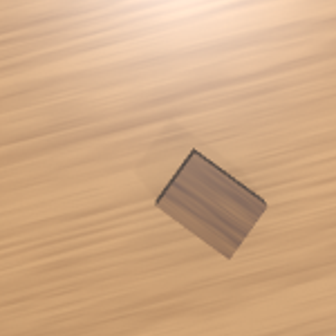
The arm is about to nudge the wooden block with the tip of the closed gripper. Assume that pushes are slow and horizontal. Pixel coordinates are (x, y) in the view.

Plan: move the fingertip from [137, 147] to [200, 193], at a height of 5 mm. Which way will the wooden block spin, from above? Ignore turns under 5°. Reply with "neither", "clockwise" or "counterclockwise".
neither
